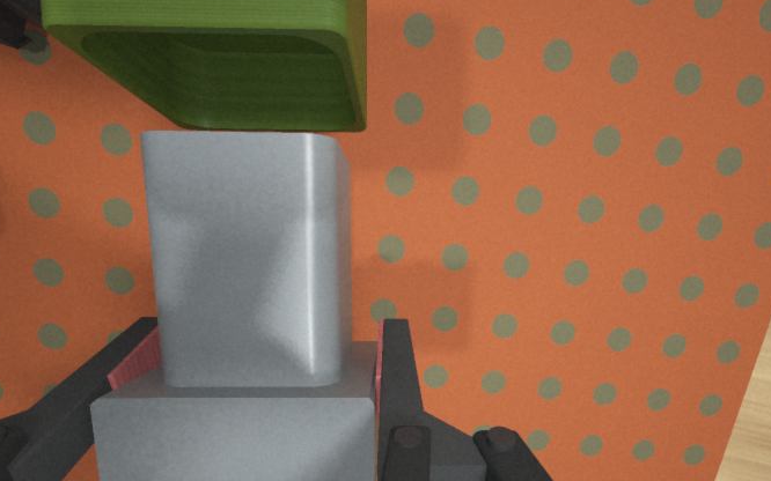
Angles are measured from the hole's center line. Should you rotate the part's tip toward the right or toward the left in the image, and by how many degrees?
Toward the right, 1.7°
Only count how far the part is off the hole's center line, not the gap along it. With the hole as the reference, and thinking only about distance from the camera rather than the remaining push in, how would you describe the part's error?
Further from the camera than the target
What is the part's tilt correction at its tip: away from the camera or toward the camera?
The tip needs 5.0° away from the camera.
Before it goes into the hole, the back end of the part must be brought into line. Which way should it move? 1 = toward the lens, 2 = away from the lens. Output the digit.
1
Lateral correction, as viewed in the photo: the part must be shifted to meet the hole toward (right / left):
Left
